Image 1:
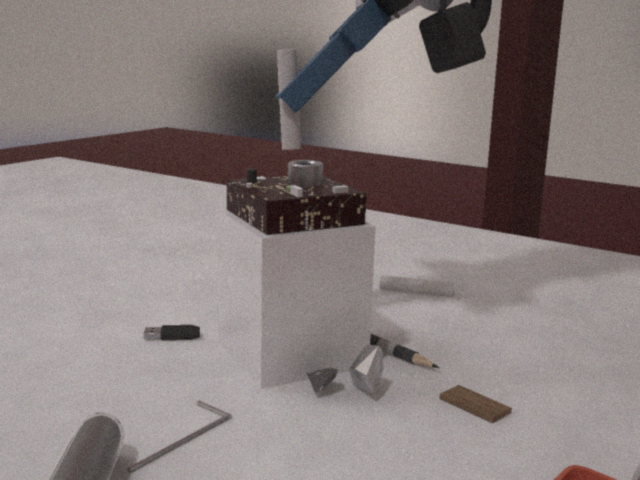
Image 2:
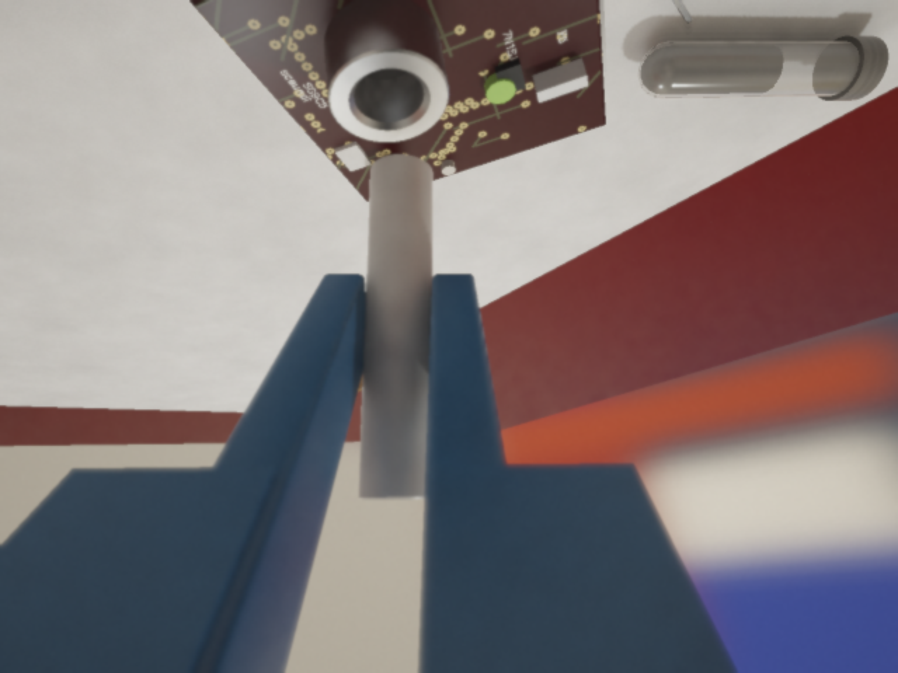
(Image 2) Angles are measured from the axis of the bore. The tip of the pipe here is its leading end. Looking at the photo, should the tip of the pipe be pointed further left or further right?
It should be pointed further left.

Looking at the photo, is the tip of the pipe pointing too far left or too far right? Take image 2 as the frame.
It's pointing too far right.

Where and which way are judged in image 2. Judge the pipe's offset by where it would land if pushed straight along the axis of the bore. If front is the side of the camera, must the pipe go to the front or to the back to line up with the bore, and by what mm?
To the front, 9.5 mm.

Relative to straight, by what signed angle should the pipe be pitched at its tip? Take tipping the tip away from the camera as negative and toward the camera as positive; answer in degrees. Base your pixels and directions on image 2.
-3°

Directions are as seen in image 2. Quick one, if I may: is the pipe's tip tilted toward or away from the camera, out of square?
Toward
